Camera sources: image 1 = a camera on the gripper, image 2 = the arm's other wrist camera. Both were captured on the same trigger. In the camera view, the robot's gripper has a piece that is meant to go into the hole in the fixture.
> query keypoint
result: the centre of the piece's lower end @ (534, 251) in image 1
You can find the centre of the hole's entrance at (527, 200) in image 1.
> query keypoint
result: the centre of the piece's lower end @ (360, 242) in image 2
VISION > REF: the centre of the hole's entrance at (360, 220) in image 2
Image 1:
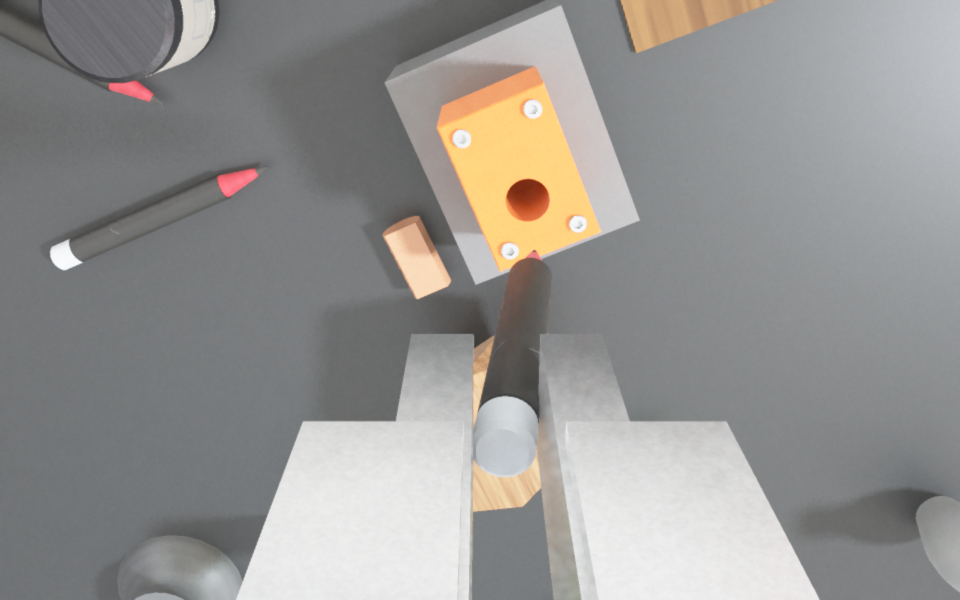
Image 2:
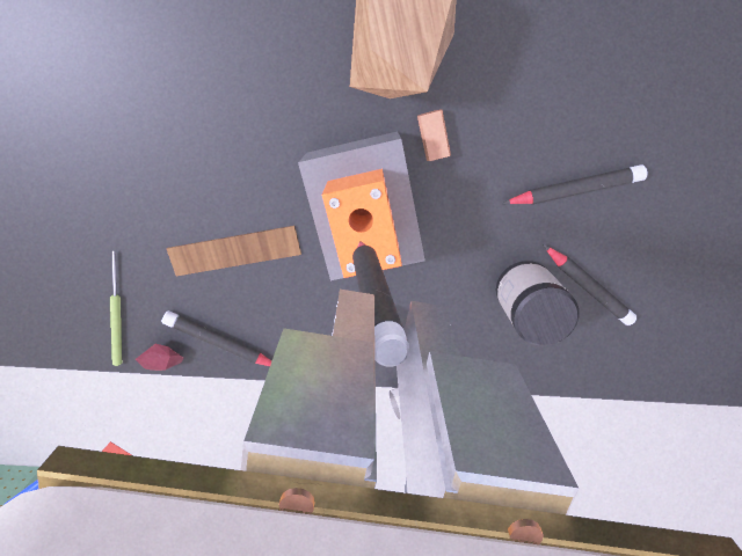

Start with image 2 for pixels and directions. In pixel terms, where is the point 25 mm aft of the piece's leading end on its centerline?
(366, 261)
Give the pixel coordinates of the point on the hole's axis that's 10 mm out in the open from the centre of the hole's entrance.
(360, 225)
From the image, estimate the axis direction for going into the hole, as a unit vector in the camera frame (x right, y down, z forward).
[0.00, -0.37, 0.93]
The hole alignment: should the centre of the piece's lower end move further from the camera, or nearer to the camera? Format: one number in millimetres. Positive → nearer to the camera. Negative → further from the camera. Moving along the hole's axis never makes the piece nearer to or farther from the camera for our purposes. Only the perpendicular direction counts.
-1.6
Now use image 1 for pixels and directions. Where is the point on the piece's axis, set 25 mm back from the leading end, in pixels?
(528, 287)
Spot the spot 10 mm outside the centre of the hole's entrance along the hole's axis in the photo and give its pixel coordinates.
(529, 209)
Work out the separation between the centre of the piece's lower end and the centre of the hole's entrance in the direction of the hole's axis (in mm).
42.4
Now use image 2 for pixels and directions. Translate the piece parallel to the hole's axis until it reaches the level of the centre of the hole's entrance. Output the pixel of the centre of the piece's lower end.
(362, 217)
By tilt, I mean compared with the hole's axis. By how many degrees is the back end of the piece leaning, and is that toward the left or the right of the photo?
6°, toward the right.
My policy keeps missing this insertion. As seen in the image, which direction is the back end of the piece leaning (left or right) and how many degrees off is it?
Right, 6 degrees
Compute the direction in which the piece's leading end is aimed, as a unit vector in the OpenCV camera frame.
[-0.11, -0.38, 0.92]
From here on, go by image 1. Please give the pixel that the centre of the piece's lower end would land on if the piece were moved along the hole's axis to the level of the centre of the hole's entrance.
(526, 205)
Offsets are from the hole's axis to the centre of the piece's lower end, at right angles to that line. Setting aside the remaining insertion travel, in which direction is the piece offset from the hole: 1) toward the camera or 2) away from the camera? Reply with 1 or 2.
2
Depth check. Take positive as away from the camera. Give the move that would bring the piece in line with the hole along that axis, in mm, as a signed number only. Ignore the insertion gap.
-1.5
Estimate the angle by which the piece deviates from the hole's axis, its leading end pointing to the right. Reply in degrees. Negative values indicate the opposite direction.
6
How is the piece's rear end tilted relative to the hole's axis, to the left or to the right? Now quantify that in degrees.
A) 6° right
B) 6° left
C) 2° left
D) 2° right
B
